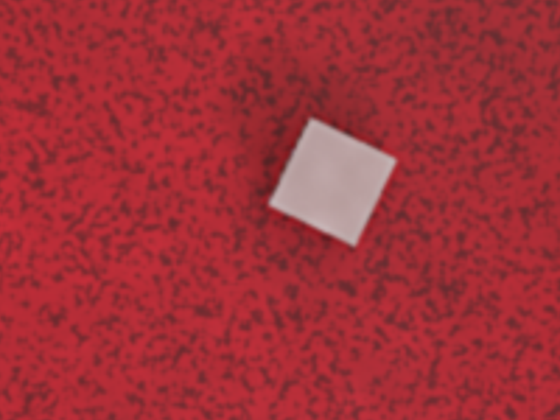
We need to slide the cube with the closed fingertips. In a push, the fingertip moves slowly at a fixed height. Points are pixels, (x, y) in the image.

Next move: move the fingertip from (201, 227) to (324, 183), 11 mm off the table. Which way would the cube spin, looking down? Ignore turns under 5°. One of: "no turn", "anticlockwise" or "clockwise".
no turn
